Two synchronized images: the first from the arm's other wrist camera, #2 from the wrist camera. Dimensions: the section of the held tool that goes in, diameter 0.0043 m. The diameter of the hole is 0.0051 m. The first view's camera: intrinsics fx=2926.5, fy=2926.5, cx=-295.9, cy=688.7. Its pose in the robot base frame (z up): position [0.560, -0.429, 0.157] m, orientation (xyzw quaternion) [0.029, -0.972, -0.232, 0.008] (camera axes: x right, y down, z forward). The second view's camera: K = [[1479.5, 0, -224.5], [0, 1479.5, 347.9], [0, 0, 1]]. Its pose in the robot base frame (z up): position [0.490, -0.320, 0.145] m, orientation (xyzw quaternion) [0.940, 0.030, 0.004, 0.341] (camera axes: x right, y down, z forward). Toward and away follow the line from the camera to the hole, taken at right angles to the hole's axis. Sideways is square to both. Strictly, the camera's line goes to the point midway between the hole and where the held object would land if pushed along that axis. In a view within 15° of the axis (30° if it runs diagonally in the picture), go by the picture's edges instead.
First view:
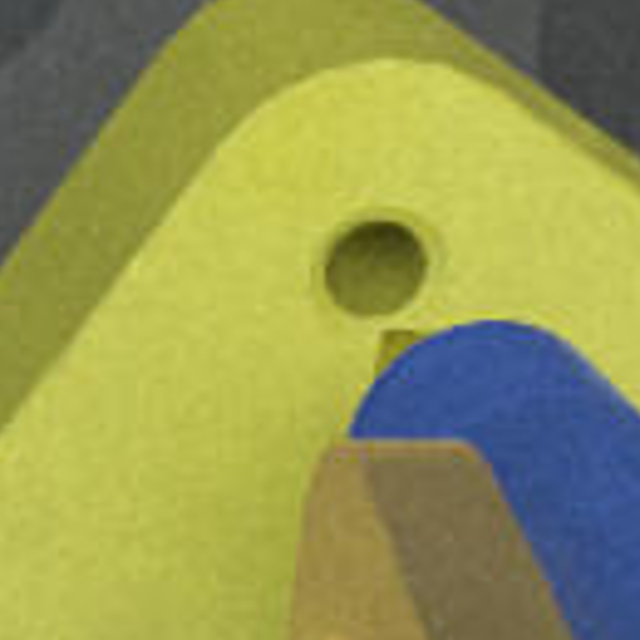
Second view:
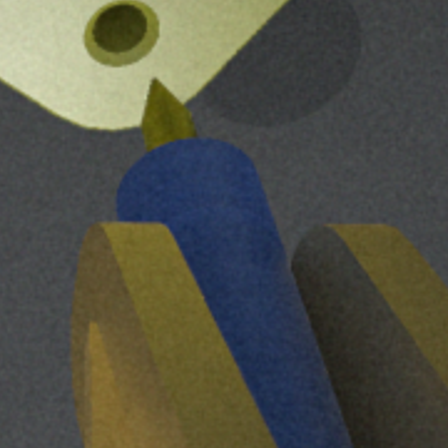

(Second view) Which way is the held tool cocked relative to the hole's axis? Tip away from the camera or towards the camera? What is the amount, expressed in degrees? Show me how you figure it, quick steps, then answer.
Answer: Tip at (154, 80)
30 mm back along its center line: (217, 304)
If it were straight, that would be at (229, 285)
The difference has a component of 14.5 px away from the camera
At about 10.31 px/mm, that's 14.5 / 10.31 = 1.4 mm
Its tail end leans asin(1.4 / 30) = 3° that way, so its tip points towards the camera
Answer: Towards, 3°
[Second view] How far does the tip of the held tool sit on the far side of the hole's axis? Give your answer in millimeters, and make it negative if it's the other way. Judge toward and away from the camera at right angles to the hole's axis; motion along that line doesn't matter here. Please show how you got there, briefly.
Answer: The second view: tip at (154, 80), hole at (121, 33)
The first view: tip at (387, 336), hole at (379, 276)
Let g be the gap along the axis, d the offset away from the second view's camera, and s the offset to the right in the second view
s ≈ 1.3 mm
In the second view it looks 4.9 mm out along the axis: 0.5 g + 0.86 d - 0.01 s = 4.9
In the first view it looks 2.6 mm out along the axis: 0.39 g - 0.91 d - 0.16 s = 2.6
Solving: g = 8.7 mm, d = 0.6 mm
Answer: 0.6
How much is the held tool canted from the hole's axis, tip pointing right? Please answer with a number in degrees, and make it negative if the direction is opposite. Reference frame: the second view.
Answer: 2
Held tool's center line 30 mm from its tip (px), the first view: (574, 567)
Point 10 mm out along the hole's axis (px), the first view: (424, 346)
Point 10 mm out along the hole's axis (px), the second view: (140, 87)
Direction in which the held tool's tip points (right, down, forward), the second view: [0.03, -0.69, 0.73]
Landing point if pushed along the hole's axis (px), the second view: (137, 33)
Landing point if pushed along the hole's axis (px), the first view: (350, 275)
